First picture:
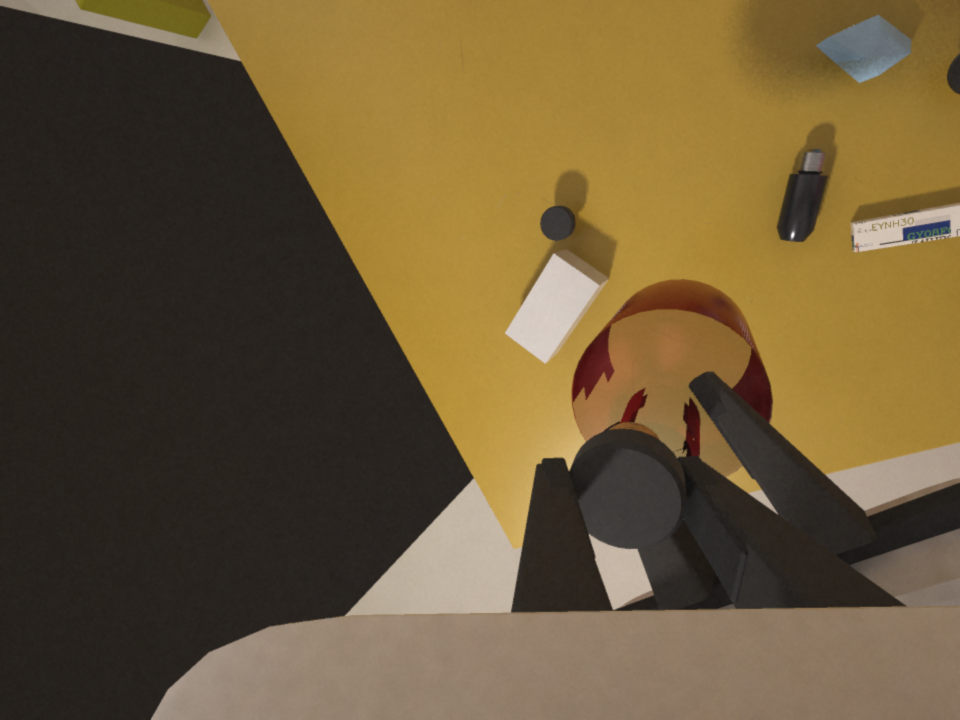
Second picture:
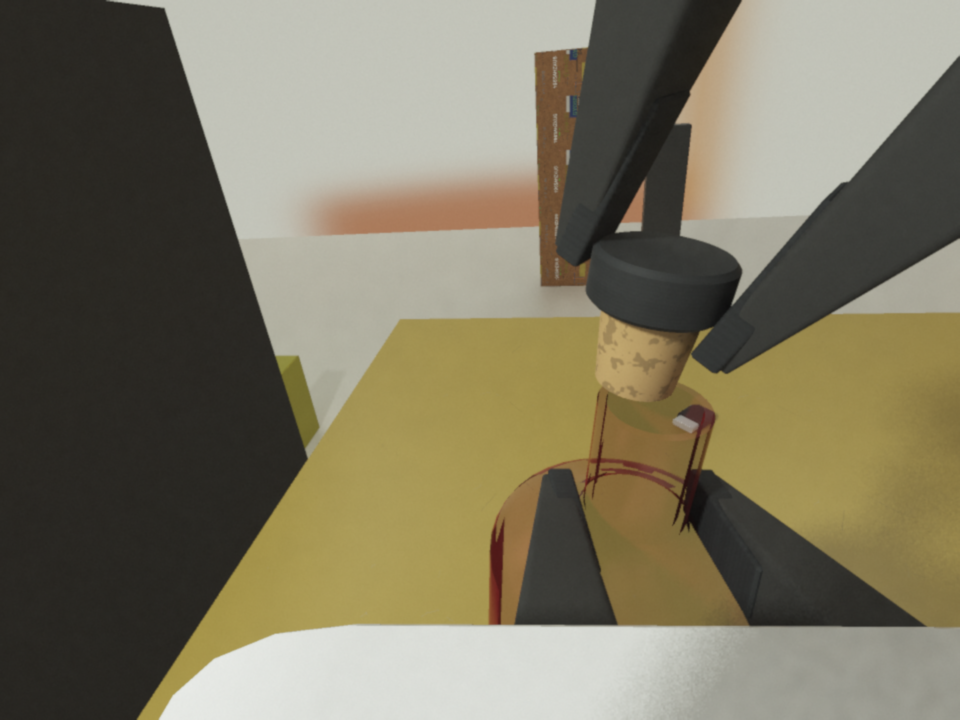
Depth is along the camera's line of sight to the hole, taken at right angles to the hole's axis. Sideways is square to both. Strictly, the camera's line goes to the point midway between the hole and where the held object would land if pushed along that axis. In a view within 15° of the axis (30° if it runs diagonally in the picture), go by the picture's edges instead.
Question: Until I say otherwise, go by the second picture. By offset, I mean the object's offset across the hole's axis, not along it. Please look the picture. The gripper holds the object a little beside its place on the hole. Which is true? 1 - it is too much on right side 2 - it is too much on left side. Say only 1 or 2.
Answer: 2

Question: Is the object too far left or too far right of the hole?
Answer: left

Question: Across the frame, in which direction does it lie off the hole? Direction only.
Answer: left

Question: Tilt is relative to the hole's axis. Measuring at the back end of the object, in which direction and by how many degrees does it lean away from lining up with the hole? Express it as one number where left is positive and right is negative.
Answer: -3°

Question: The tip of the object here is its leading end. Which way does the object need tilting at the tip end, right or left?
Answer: Right

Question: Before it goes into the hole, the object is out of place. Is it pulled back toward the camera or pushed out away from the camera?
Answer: Pushed out
